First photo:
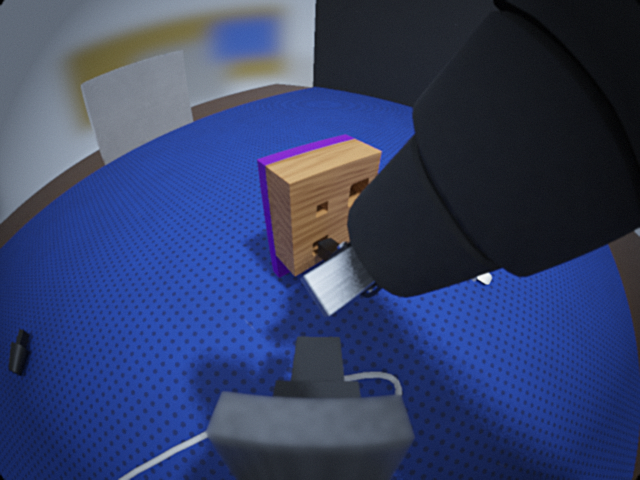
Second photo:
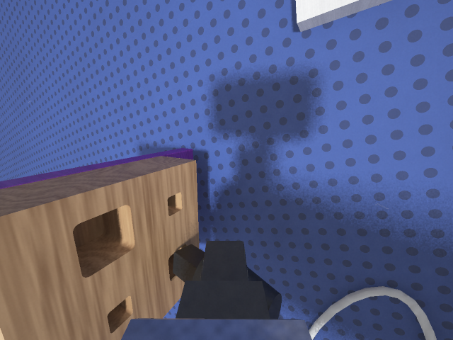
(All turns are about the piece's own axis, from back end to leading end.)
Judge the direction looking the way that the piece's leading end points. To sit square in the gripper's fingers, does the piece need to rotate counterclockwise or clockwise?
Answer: Counterclockwise
